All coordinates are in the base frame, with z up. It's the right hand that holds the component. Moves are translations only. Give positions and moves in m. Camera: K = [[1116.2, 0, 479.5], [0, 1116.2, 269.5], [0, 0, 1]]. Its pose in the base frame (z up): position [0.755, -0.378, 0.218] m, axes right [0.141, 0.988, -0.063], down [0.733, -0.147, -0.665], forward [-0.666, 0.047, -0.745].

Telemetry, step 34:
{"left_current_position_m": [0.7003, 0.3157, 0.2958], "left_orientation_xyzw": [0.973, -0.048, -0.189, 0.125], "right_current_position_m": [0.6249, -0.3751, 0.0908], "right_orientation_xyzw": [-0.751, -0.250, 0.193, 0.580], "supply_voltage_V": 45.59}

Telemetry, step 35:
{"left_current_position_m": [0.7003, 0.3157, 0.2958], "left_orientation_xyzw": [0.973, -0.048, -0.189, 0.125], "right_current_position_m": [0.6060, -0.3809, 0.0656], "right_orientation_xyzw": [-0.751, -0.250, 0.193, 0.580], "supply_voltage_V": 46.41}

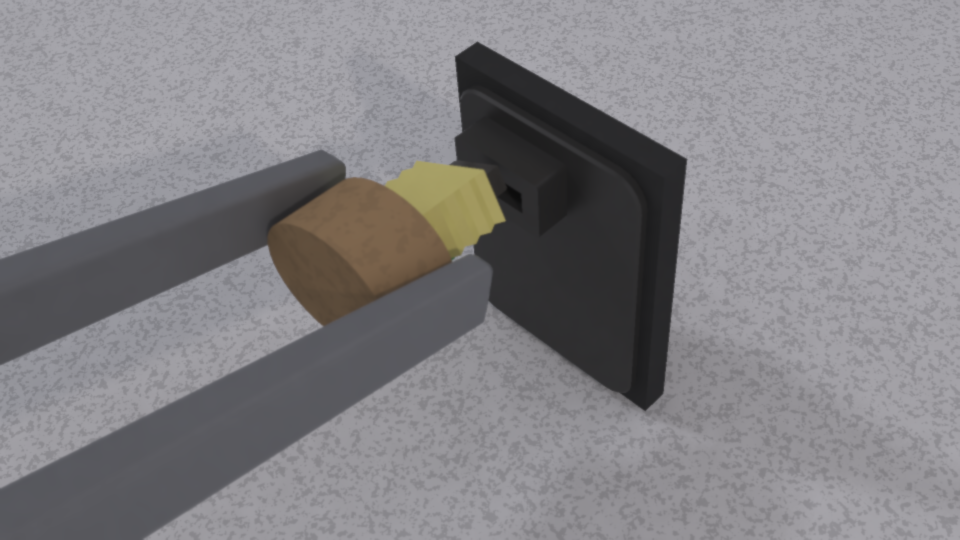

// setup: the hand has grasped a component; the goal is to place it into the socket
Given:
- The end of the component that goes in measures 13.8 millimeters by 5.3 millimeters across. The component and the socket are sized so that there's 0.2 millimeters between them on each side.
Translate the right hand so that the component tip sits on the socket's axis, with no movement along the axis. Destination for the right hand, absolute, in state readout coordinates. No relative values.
[0.6063, -0.3807, 0.0596]
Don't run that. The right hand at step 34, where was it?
[0.6249, -0.3751, 0.0908]
